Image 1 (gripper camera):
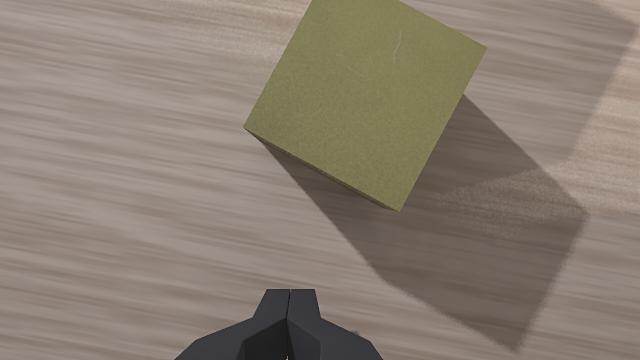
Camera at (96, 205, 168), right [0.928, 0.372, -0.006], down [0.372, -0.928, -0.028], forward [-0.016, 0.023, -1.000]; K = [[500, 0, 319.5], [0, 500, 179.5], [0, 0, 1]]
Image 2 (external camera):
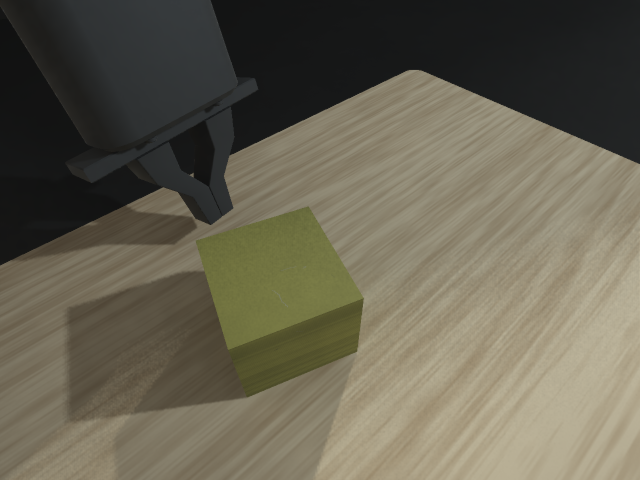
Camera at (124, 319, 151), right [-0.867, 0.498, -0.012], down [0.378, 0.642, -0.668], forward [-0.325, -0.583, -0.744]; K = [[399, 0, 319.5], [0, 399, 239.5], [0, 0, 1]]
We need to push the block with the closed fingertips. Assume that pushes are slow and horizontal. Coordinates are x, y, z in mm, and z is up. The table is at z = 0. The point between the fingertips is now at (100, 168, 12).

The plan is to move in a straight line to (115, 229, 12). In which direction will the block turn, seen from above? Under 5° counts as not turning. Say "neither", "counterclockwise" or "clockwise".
counterclockwise

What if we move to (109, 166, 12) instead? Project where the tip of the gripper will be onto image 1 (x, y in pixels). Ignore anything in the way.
(314, 325)
